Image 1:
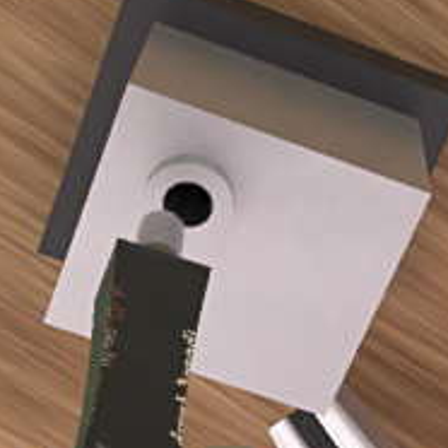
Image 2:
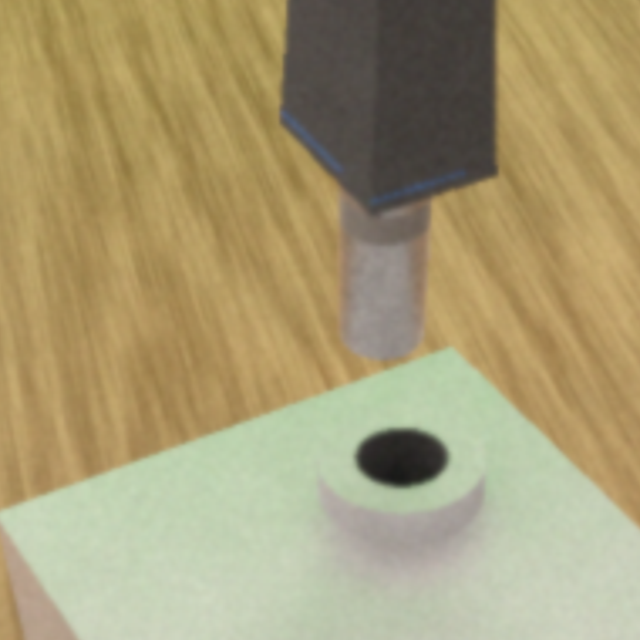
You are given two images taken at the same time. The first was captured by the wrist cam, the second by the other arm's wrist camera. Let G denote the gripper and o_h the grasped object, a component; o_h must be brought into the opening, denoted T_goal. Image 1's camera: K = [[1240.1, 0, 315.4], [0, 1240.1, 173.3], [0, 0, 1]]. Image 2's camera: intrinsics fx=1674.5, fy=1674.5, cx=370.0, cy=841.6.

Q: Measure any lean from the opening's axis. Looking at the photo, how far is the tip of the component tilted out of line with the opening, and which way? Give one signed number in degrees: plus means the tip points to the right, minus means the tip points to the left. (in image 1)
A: -3.0°
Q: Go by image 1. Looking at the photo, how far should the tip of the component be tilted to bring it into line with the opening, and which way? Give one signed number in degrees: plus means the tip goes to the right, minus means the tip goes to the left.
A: 3.0°
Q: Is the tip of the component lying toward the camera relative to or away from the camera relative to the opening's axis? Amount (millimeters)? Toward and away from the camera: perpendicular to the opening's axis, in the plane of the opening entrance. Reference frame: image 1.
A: Toward, 0.1 mm
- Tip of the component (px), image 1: (161, 229)
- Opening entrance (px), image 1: (187, 204)
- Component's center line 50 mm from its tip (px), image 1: (130, 420)
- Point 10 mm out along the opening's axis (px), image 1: (181, 232)
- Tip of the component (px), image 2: (381, 333)
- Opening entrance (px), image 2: (401, 457)
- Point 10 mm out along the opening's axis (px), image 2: (402, 362)
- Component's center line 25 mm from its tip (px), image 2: (389, 49)
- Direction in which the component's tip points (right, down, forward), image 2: [-0.02, 0.59, 0.81]
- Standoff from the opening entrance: 11.1 mm
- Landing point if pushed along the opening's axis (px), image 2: (382, 439)
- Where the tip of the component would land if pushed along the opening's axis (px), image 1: (169, 199)
